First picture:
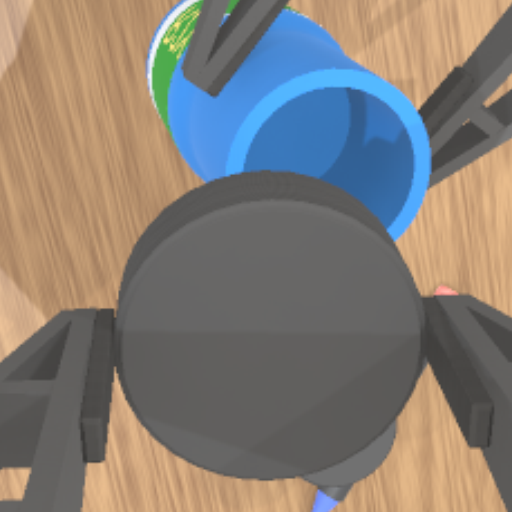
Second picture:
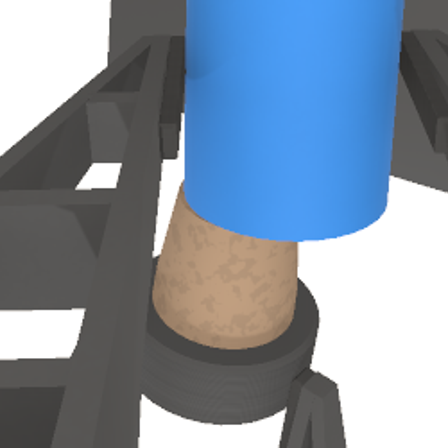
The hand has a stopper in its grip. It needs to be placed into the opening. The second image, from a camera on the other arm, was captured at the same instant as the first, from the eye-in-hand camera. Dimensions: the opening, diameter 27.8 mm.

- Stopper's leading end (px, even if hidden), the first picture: (250, 244)
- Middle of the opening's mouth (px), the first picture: (329, 175)
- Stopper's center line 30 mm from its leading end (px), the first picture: (266, 331)
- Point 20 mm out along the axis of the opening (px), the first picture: (368, 216)
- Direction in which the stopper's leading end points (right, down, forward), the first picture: [-0.01, -0.43, 0.90]
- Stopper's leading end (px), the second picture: (239, 196)
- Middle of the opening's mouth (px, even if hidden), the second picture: (285, 190)
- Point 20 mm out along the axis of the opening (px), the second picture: (280, 298)
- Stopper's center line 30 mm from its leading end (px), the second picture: (218, 329)
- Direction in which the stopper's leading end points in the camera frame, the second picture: [0.14, -0.93, -0.35]
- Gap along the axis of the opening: 8.3 mm
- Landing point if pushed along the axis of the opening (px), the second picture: (240, 154)
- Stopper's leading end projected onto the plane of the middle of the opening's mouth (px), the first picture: (240, 226)

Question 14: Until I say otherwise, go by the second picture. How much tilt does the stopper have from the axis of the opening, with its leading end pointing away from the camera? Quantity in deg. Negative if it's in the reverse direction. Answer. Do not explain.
-4.8

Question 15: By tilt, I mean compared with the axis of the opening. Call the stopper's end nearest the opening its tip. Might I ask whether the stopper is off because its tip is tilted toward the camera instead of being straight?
Yes

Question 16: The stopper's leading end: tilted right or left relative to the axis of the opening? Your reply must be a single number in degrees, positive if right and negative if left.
6.4

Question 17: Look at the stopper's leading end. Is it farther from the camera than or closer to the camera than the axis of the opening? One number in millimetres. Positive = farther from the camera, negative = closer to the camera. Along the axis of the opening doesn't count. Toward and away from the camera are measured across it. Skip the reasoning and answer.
13.9

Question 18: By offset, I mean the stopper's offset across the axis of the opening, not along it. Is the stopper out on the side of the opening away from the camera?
Yes
